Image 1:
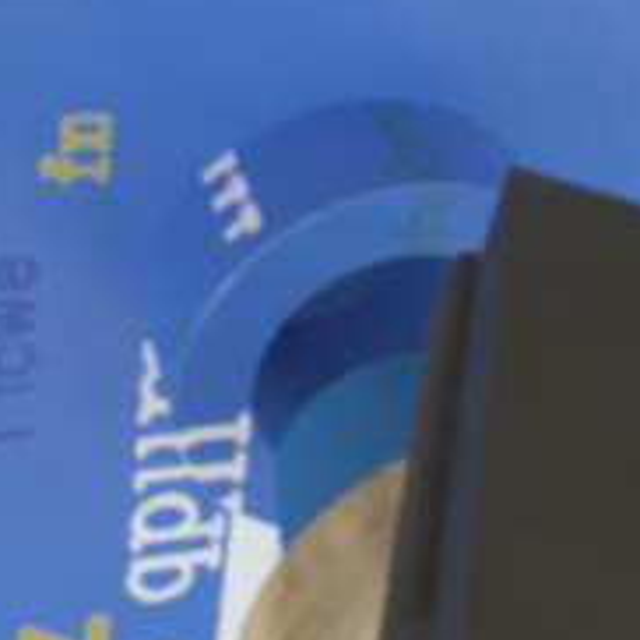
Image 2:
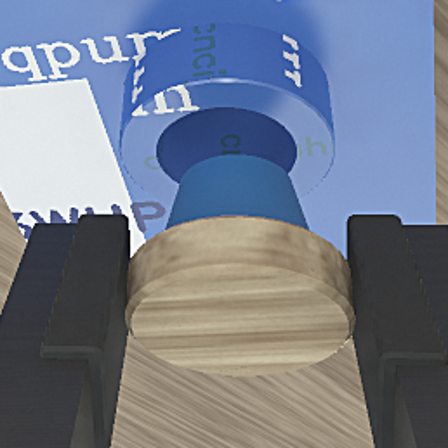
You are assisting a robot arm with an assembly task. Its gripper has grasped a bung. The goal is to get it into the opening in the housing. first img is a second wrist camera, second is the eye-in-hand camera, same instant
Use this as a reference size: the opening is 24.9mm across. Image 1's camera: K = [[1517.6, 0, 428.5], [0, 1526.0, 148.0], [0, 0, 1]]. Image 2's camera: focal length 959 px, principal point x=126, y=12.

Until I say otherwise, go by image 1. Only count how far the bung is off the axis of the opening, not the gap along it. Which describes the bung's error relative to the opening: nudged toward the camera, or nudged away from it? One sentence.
It's nudged toward the camera.
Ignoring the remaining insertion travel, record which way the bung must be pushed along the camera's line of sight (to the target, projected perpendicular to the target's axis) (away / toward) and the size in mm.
Away, 3.9 mm
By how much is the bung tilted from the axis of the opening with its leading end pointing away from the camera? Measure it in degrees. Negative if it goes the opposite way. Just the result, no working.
-1
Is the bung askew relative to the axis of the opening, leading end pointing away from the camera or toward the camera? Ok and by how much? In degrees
toward, 1 degree
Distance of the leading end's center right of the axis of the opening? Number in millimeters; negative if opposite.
-2.9
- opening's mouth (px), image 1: x=394, y=373
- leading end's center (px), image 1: x=387, y=446
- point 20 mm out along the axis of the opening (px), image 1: x=474, y=544
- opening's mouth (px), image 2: x=226, y=153
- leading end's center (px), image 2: x=236, y=187
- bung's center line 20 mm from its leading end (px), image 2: x=238, y=298
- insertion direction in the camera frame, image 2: [0.07, -0.68, 0.73]
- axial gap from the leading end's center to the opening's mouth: 10.9 mm
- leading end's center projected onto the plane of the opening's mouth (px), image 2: x=235, y=137
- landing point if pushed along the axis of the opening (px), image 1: x=348, y=357
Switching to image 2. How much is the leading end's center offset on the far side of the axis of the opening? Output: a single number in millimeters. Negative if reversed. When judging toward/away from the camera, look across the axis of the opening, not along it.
-4.6
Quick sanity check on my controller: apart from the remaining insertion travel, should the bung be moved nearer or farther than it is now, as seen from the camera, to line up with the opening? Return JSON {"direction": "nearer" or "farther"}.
{"direction": "farther"}
